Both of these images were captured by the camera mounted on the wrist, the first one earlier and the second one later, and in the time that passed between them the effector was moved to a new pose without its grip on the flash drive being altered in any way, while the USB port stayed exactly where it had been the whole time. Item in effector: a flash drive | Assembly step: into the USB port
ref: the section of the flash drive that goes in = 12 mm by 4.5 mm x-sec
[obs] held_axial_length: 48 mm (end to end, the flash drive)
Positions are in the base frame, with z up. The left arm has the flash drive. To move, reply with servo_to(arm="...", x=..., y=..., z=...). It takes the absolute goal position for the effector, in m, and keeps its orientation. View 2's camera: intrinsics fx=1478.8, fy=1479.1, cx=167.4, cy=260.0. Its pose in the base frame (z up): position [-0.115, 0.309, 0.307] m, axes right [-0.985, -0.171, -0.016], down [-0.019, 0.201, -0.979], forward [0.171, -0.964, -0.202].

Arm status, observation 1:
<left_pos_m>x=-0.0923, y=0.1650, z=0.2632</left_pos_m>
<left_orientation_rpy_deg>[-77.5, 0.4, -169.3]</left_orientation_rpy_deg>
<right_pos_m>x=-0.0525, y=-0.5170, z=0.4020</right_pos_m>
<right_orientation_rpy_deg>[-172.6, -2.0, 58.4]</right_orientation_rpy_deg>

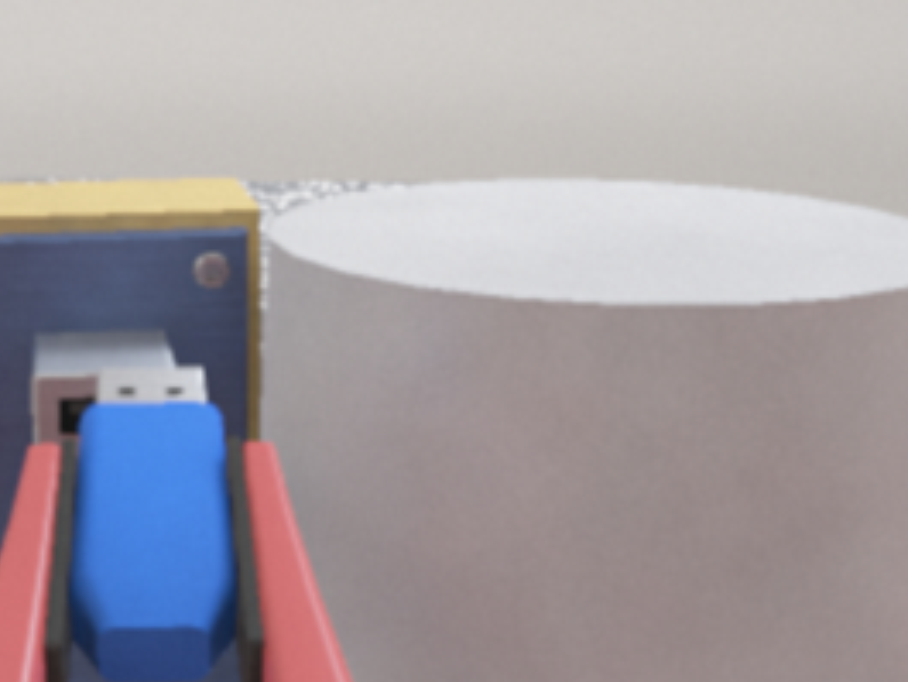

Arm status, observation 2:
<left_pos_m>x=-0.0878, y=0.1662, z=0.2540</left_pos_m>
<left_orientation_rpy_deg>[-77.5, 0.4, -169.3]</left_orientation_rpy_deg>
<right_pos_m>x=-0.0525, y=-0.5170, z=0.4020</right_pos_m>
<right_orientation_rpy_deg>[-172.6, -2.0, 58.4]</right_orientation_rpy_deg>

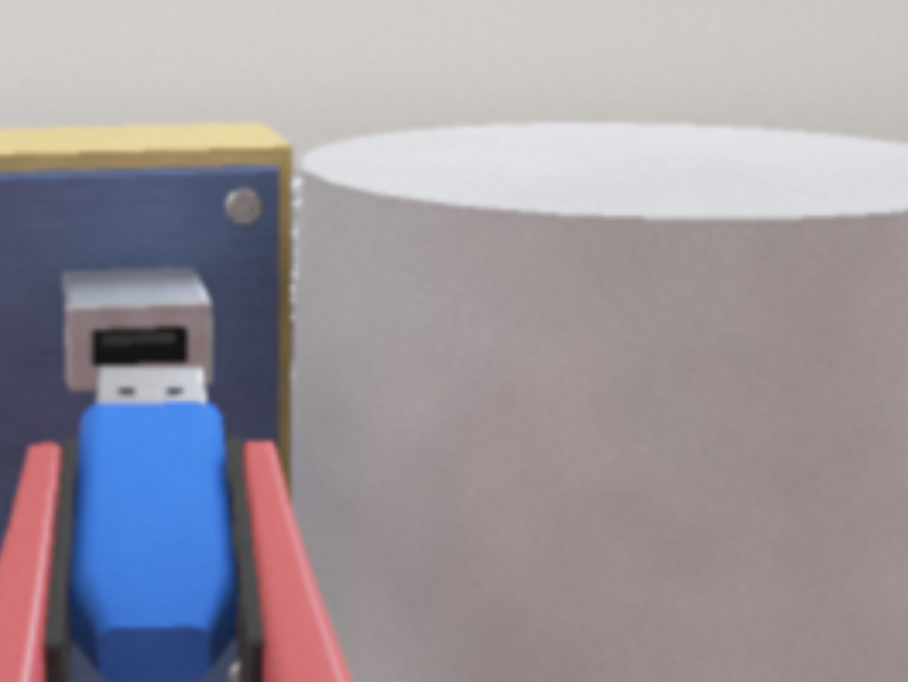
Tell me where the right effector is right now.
x=-0.0525, y=-0.5170, z=0.4020
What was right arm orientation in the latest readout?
[-172.6, -2.0, 58.4]
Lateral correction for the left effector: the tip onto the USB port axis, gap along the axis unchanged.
servo_to(arm="left", x=-0.0878, y=0.1662, z=0.2527)
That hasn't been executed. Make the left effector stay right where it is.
servo_to(arm="left", x=-0.0878, y=0.1662, z=0.2540)
